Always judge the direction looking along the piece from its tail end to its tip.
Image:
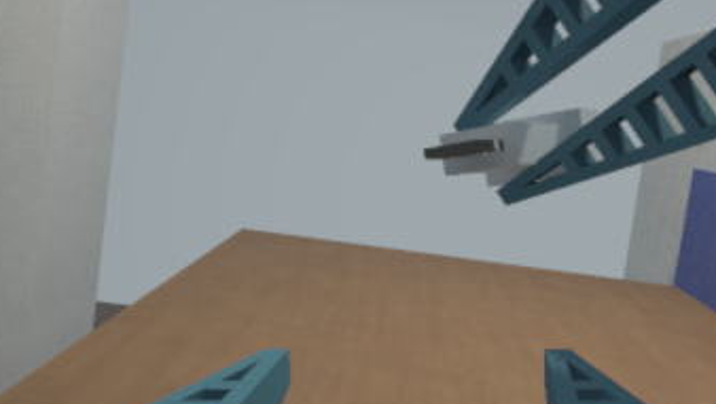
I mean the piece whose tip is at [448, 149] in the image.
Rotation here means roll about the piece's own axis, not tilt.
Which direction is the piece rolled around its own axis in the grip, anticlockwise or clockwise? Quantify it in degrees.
Anticlockwise, 25°
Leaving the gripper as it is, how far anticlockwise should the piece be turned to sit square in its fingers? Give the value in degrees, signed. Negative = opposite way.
-25
